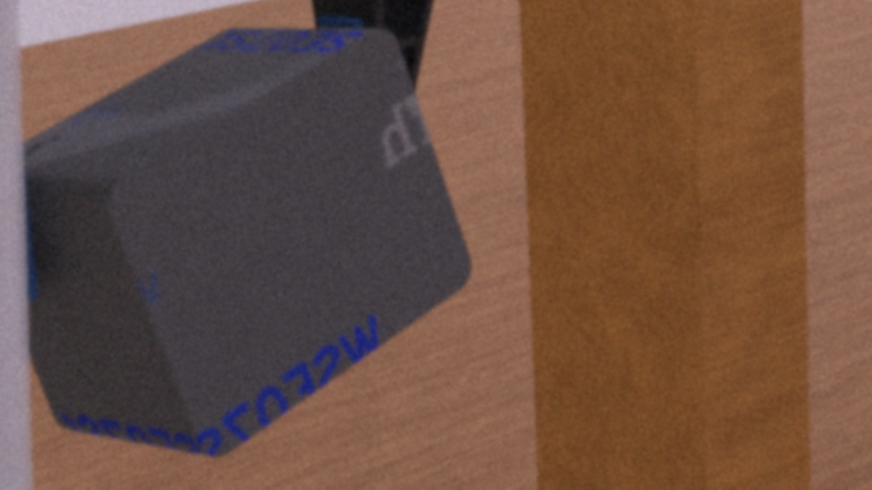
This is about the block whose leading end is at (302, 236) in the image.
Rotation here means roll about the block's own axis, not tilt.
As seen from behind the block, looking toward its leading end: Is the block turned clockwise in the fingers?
Yes

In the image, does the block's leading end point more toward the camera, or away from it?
Toward

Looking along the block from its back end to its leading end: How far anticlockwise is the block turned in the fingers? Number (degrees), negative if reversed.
-15
